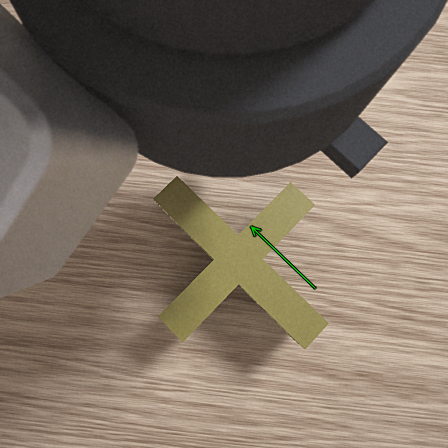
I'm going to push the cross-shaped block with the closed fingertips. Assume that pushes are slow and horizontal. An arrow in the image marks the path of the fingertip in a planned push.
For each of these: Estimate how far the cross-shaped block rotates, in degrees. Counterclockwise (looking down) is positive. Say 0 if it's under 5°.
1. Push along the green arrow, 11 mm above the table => 19
